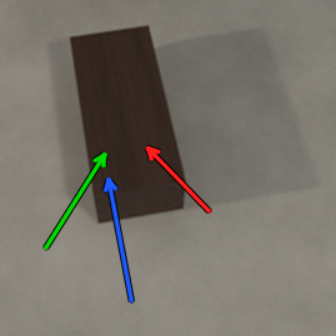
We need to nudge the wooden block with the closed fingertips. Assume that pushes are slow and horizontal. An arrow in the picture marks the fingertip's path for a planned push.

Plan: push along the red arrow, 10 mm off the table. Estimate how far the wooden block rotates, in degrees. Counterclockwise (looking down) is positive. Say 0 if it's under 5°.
-19
